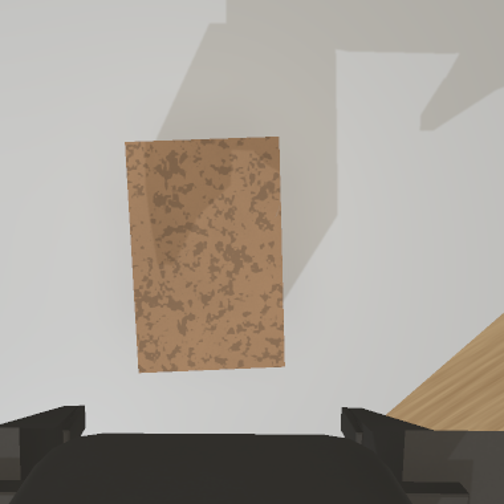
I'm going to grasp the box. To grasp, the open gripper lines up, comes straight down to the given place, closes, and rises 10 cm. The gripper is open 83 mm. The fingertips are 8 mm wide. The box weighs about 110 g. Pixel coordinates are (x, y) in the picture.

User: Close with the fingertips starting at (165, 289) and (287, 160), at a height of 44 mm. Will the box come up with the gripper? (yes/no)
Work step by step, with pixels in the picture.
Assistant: Way in: a finger hits the box at (149, 299).
Answer: no
